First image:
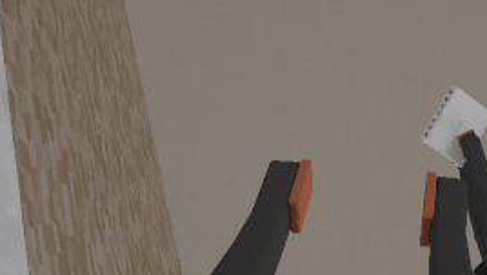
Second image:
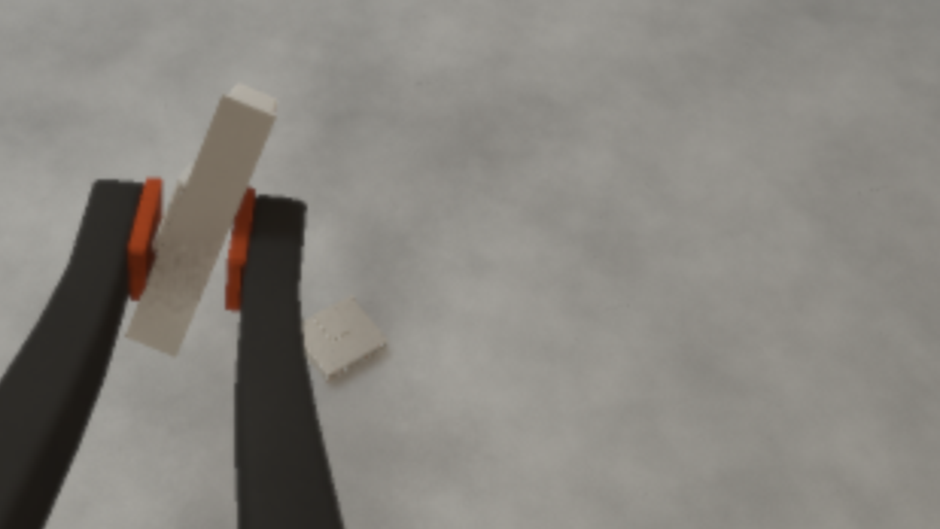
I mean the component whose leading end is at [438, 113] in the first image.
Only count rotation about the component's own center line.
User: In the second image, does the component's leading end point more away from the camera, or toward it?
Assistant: Away
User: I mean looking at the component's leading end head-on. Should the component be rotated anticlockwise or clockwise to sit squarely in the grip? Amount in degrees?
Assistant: Clockwise, 17 deg
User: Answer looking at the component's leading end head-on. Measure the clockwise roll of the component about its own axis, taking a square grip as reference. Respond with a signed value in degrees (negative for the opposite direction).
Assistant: -17
